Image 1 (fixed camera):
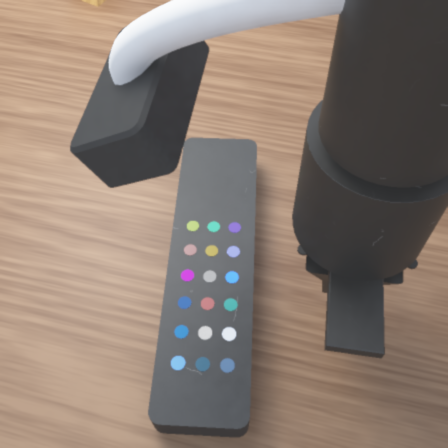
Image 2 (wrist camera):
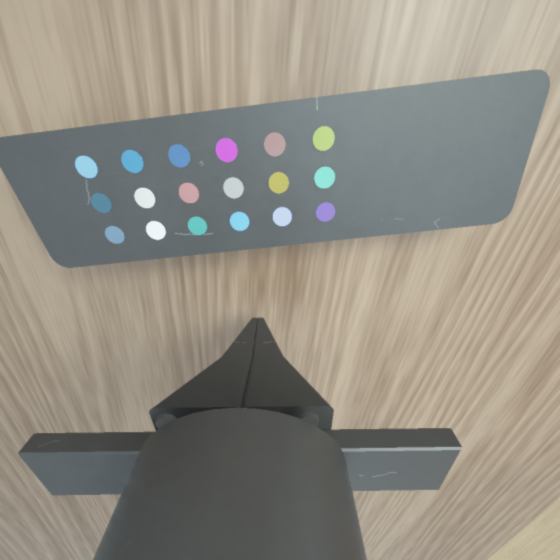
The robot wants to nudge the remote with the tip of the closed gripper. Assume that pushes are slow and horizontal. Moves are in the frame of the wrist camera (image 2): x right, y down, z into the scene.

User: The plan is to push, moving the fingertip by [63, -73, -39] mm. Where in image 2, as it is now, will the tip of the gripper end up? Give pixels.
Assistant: [428, 136]

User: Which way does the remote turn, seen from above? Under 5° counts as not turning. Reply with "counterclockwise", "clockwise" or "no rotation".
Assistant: counterclockwise

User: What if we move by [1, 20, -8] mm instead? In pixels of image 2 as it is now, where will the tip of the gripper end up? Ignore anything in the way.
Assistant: [259, 372]

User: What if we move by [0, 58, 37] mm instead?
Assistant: [263, 407]

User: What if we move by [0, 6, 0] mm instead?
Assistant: [258, 338]

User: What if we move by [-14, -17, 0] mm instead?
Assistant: [229, 291]
